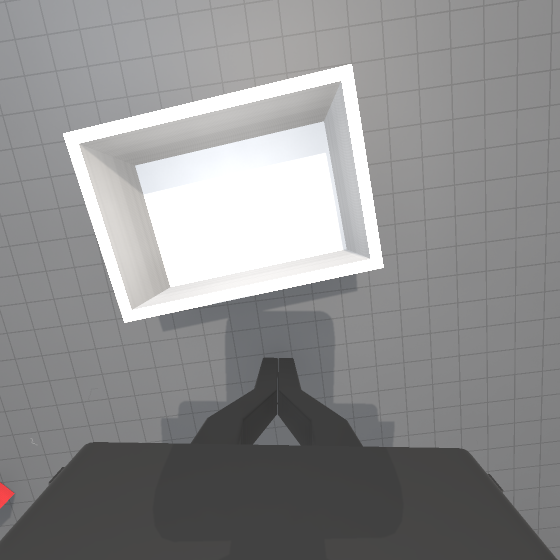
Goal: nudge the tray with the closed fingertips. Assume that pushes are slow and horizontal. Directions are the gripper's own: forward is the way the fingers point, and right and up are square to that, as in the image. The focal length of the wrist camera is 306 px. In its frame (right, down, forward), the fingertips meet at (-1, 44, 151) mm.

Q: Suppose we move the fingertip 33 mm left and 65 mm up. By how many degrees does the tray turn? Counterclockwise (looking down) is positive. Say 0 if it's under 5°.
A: -22
